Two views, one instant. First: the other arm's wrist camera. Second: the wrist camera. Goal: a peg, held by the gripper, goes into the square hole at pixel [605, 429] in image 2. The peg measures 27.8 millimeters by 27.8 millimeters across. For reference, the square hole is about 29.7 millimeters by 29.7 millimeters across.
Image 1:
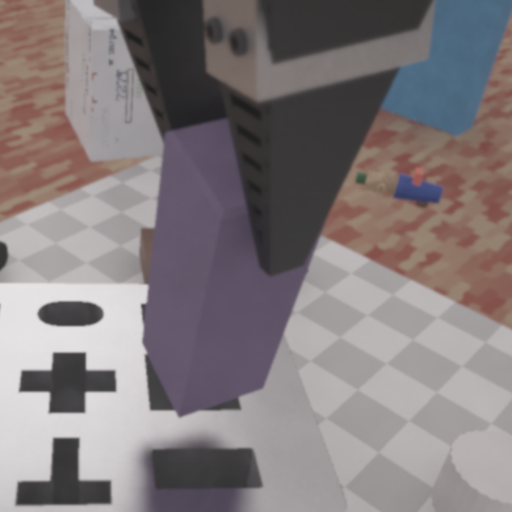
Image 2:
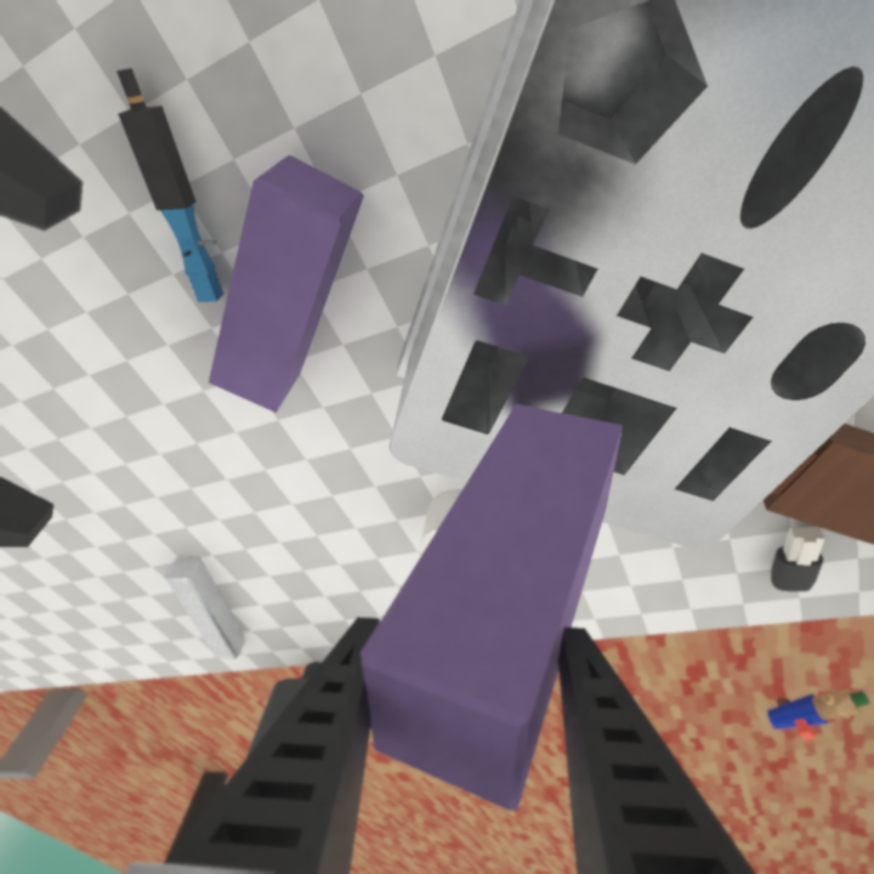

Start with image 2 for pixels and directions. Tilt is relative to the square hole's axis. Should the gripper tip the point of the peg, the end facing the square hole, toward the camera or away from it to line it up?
Toward the camera
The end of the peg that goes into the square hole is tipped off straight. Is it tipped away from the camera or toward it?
away
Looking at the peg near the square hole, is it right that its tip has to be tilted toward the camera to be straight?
Yes
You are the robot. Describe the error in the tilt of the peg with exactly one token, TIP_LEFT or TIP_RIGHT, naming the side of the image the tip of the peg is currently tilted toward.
TIP_RIGHT
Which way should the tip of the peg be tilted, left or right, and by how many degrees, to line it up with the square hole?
Left, 16 degrees
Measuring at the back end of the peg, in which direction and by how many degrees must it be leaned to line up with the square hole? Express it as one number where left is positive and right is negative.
-16°
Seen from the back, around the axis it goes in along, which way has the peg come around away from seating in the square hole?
Counterclockwise
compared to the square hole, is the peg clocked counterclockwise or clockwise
counterclockwise
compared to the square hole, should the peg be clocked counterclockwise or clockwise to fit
clockwise
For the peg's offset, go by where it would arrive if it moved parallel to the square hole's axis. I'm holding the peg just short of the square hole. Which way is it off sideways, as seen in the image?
Left.
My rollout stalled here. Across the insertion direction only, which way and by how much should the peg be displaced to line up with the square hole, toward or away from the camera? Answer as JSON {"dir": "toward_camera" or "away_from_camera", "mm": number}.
{"dir": "away_from_camera", "mm": 9}
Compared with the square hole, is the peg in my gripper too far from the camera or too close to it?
It's too close to the camera.
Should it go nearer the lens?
No
